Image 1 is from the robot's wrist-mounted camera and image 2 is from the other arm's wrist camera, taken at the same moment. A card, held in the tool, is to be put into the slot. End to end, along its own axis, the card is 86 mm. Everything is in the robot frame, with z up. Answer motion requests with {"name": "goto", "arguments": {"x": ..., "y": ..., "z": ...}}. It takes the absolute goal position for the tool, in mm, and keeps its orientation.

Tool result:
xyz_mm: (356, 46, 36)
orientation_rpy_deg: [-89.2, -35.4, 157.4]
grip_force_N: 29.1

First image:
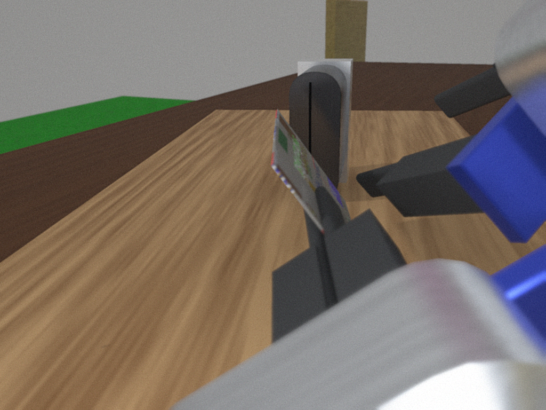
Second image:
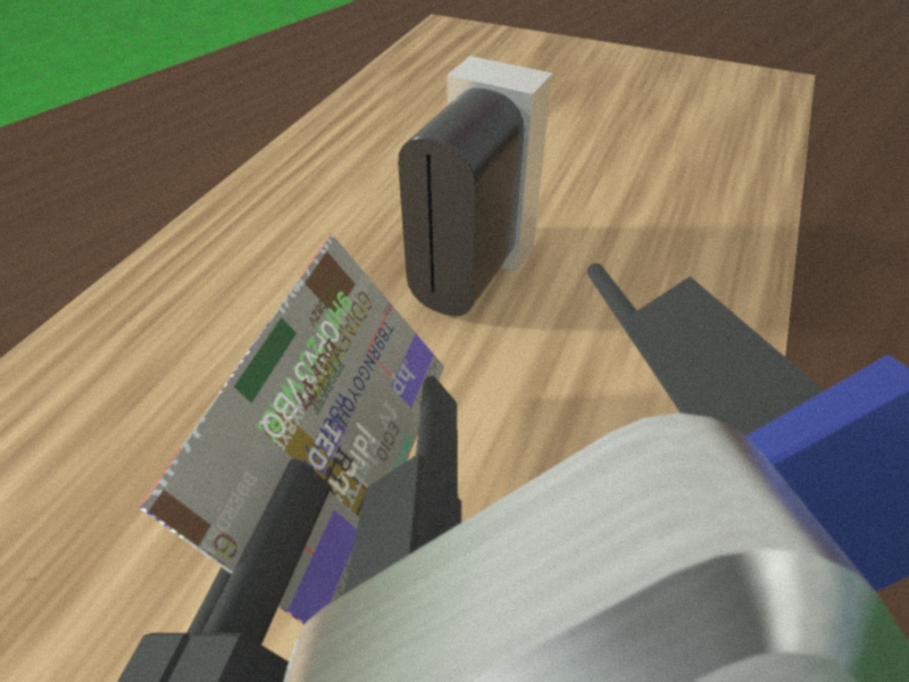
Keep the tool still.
{"name": "goto", "arguments": {"x": 356, "y": 46, "z": 36}}
